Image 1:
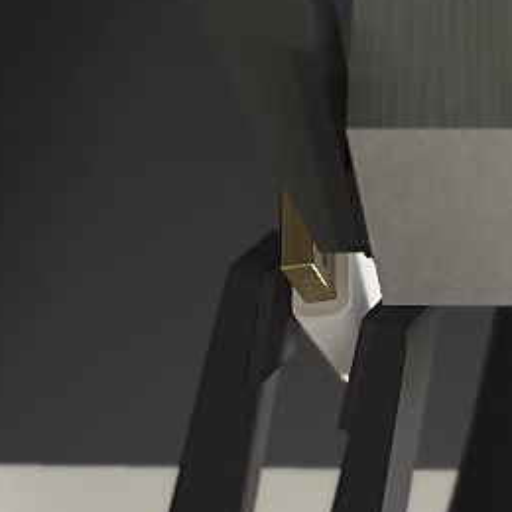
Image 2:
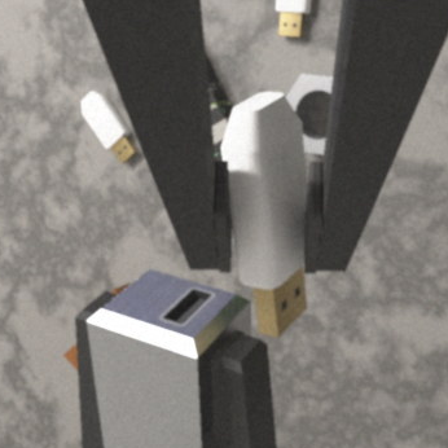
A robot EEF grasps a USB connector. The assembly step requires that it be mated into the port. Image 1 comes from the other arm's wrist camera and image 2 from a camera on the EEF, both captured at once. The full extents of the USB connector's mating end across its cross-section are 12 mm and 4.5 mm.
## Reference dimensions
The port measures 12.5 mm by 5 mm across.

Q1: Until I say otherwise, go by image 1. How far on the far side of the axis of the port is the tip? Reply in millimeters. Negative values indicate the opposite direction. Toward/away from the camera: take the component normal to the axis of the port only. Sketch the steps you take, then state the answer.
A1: Image 1: tip at (296, 225), port at (458, 229)
Image 2: tip at (283, 321), port at (187, 306)
Let g be the gap along the axis, d the offset away from image 1's camera, and s the offset to the right in image 1
s ≈ -20.6 mm
In image 1 it looks -1.6 mm out along the axis: 0.45 g - 0.88 d - 0.13 s = -1.6
In image 2 it looks -4.0 mm out along the axis: 0.83 g + 0.4 d + 0.4 s = -4.0
Solving: g = 2.2 mm, d = 6.0 mm
So: 6.0
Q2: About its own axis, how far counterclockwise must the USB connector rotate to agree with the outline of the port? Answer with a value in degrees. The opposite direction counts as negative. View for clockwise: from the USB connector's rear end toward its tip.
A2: 4
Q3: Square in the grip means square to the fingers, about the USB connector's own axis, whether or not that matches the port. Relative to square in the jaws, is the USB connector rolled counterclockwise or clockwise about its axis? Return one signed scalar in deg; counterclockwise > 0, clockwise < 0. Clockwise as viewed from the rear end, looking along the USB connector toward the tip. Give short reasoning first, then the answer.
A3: Across its tip, its midline runs from (279, 227) to (312, 223)
Square in the fingers, that would run from (281, 219) to (310, 231)
So it's rolled about 31° clockwise
So: -31
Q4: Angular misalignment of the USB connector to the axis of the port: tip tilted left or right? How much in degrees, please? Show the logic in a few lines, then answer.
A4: Tip at (296, 225)
30 mm back along its center line: (351, 311)
If it were straight, that would be at (325, 314)
The difference has a component of 26.6 px right
At about 6.54 px/mm, that's 26.6 / 6.54 = 4.1 mm
Its rear end leans asin(4.1 / 30) = 8° that way, so its tip points left
So: Left, 8°
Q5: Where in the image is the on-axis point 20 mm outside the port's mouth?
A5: (462, 292)
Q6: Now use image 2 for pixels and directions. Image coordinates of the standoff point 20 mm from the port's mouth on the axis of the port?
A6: (183, 222)
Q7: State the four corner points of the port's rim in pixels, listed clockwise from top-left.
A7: (161, 318), (193, 288), (213, 294), (182, 324)
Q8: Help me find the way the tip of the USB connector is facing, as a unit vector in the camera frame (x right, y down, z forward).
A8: [0.11, 0.87, 0.48]
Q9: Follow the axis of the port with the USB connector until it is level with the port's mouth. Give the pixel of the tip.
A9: (283, 330)
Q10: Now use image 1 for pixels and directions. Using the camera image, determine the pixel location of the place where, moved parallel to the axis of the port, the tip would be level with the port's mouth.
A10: (293, 217)
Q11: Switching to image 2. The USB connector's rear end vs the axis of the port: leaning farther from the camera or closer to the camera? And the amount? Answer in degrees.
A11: Farther, 4°
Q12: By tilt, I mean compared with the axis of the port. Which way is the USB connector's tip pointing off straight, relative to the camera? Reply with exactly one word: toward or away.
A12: toward
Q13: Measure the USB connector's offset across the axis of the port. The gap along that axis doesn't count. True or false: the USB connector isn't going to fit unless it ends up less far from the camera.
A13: False
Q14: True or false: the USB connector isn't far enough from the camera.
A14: True
